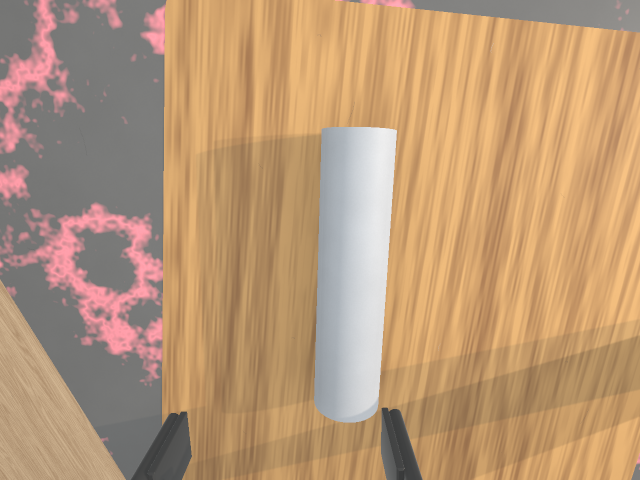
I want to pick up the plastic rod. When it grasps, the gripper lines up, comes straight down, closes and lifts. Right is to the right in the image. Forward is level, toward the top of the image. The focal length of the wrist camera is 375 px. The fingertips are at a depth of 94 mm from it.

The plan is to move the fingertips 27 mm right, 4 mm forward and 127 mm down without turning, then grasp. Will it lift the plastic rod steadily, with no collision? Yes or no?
Yes
